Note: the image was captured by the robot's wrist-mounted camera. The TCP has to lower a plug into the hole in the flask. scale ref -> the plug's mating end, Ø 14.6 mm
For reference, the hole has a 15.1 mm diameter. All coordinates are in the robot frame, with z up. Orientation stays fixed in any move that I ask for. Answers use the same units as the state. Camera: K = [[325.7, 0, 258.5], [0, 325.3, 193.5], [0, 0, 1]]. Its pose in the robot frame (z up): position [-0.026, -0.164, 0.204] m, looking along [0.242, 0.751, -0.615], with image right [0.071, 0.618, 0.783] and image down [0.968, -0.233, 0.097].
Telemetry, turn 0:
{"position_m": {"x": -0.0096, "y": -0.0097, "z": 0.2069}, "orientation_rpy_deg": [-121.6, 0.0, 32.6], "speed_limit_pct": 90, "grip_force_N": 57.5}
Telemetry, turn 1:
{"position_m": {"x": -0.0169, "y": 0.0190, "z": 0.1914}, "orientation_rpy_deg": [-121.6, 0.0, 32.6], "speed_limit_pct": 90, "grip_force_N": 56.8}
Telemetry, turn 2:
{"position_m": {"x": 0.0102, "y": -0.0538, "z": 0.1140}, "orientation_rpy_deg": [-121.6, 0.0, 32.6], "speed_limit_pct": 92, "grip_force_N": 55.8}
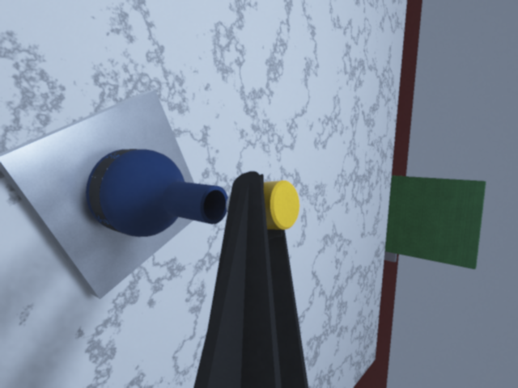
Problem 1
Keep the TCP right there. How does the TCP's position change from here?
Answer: {"x": 0.0000, "y": 0.0000, "z": 0.0000}

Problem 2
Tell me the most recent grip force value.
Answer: 55.8 N

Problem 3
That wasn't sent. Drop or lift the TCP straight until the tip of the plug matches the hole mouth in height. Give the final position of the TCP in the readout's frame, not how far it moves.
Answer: {"x": 0.0102, "y": -0.0538, "z": 0.1012}
